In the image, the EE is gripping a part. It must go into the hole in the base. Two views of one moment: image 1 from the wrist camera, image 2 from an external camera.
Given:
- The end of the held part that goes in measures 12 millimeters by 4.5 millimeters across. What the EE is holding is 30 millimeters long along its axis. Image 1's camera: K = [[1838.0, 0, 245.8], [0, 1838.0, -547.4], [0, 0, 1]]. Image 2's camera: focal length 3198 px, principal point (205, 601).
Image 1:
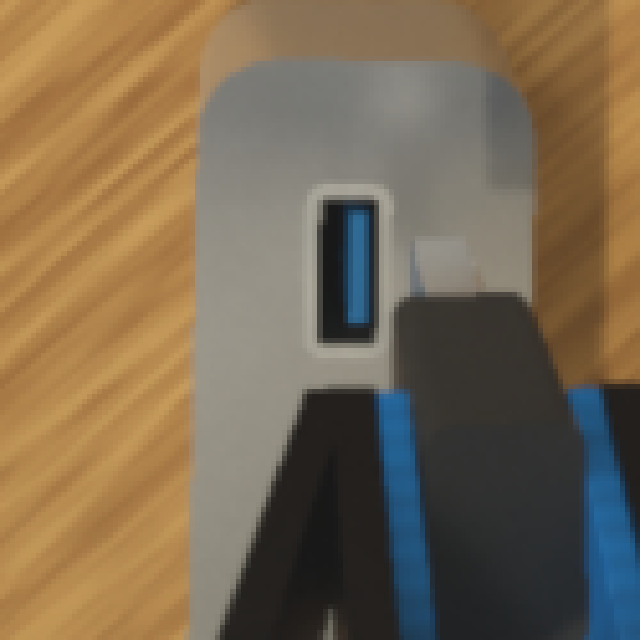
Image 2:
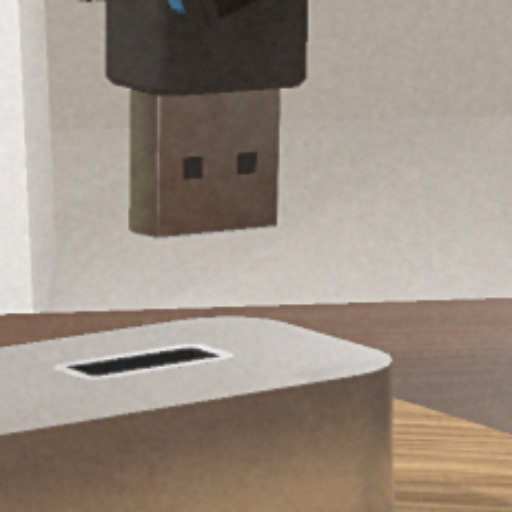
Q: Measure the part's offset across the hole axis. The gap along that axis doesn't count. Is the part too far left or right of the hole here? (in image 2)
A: right

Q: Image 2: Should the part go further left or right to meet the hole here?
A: left

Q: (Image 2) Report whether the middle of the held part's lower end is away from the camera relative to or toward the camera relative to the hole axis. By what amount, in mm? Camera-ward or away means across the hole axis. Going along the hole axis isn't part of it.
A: 4.2 mm toward

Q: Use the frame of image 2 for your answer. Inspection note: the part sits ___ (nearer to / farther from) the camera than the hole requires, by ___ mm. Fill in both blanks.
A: Nearer to, 4.2 mm

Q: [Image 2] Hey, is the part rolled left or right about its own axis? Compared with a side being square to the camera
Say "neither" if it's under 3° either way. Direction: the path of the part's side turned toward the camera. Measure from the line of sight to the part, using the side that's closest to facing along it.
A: Right

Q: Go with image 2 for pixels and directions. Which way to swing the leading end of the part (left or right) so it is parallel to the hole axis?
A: Right

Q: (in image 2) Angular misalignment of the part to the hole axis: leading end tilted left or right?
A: Left

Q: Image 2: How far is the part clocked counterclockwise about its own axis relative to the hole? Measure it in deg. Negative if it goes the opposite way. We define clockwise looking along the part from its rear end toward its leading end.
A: 2
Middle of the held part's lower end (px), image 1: (439, 313)
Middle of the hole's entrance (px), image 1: (348, 271)
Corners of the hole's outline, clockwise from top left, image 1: (319, 197), (380, 198), (377, 345), (316, 344)
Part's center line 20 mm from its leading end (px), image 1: (480, 451)
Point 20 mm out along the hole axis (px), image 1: (365, 401)
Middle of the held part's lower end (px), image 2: (203, 230)
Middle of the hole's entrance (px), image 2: (143, 361)
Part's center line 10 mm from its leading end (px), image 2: (205, 109)
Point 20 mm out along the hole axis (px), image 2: (135, 126)
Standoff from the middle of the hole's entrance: 11.9 mm
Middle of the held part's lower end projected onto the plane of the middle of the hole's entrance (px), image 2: (207, 370)
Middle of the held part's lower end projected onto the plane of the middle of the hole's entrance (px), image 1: (423, 243)
